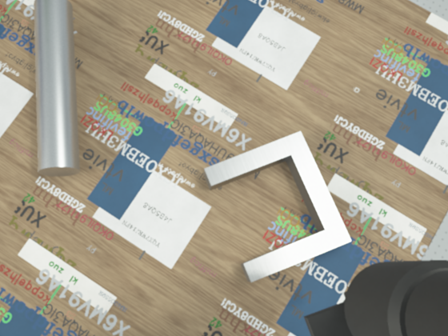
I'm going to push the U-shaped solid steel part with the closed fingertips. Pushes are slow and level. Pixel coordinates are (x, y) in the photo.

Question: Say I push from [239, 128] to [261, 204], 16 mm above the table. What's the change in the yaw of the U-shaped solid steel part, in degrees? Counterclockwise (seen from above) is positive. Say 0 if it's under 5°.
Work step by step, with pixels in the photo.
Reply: In the photo, it goes mostly down.
The center of mass is at [285, 201].
The push's line passes left of the center of mass.
Pushing down, left of the center of mass, turns it counterclockwise.
Answer: 16
